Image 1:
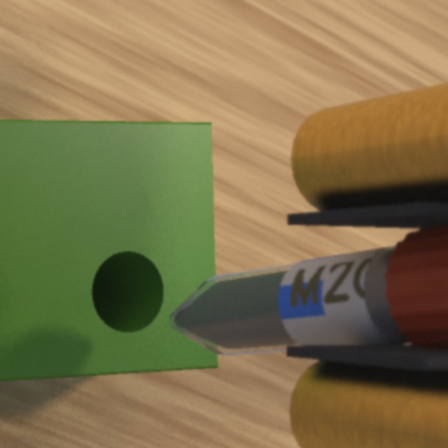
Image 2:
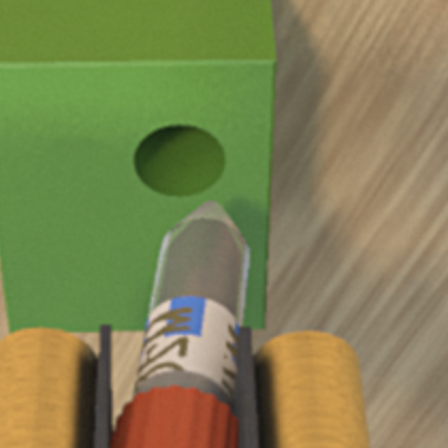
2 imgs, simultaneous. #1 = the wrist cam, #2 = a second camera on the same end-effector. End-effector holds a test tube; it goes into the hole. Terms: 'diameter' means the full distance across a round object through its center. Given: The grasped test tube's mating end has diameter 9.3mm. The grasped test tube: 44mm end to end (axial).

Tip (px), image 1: (176, 320)
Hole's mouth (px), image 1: (128, 291)
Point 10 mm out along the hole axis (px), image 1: (171, 292)
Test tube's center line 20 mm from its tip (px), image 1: (300, 306)
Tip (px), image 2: (211, 209)
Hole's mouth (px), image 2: (179, 161)
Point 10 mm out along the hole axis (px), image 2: (180, 218)
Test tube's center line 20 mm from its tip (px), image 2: (194, 323)
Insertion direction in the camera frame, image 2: [-0.02, -0.71, 0.70]
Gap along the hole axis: 0.0096 m
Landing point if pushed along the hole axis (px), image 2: (209, 154)
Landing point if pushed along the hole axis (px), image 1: (134, 318)
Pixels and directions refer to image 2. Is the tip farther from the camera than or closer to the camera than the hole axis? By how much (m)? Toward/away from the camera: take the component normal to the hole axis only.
0.0008 m closer
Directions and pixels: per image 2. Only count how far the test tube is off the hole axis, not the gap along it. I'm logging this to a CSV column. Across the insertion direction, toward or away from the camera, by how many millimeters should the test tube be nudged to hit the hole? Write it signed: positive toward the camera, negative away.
-0.8
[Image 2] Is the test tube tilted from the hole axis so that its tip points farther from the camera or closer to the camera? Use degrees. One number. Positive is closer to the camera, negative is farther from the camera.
-6
